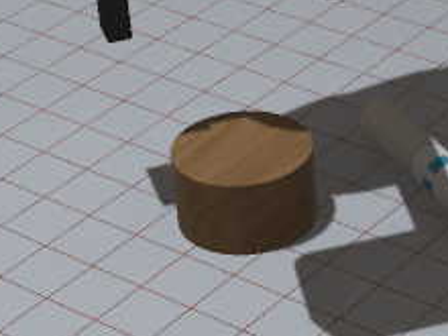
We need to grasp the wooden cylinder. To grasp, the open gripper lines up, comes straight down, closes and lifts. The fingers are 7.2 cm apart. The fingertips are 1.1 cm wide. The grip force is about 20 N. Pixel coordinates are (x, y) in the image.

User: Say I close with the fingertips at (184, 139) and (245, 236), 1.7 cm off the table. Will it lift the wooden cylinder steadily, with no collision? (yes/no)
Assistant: yes
